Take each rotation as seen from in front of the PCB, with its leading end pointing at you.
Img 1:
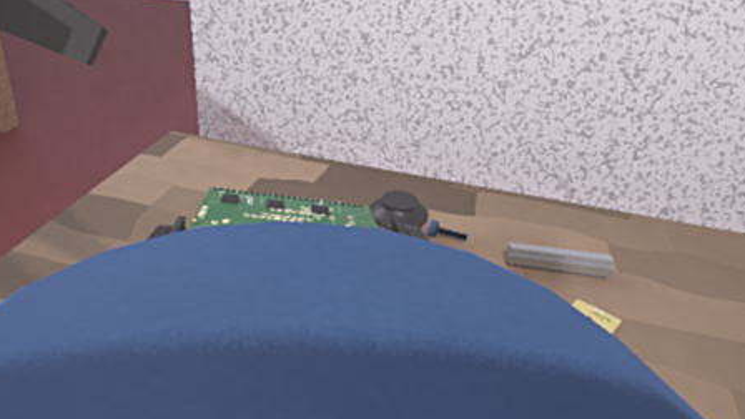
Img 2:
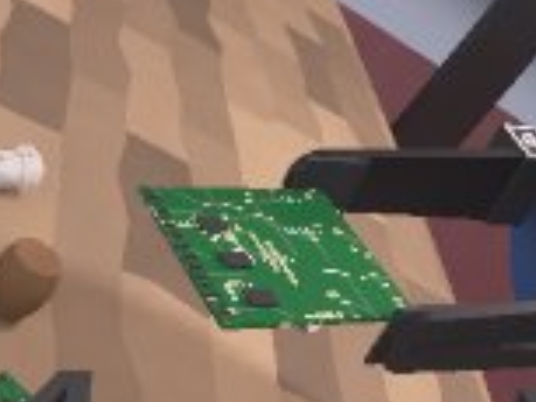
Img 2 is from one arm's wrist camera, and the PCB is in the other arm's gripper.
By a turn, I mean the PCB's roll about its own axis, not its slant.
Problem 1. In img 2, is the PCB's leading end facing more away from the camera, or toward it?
toward
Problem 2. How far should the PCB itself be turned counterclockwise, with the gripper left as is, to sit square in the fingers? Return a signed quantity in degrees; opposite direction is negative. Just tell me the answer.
-6.8
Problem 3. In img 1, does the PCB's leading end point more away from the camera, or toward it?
away
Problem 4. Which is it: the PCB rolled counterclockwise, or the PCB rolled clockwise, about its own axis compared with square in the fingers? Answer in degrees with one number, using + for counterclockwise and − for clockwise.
6.8
